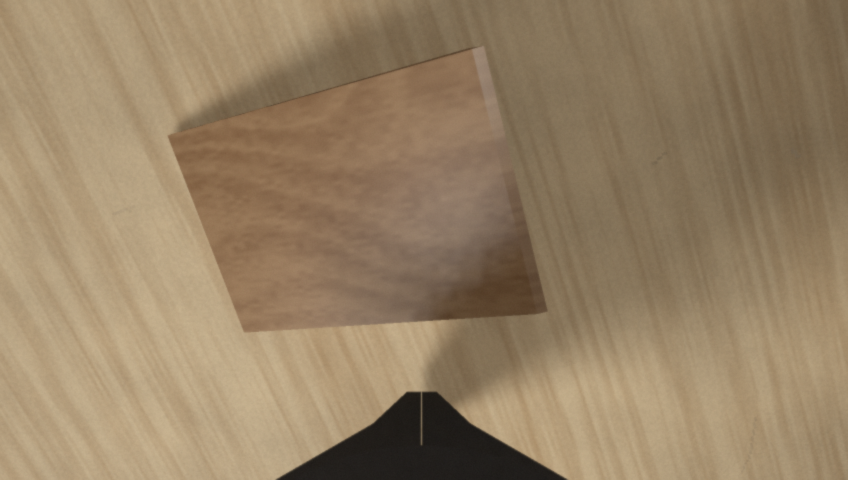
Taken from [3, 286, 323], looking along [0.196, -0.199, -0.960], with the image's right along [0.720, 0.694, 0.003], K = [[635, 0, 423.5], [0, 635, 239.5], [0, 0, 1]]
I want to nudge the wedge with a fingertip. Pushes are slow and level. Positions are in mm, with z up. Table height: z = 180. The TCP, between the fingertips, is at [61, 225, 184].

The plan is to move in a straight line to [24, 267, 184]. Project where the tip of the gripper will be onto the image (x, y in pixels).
[432, 189]

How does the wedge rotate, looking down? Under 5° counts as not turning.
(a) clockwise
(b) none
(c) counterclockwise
c
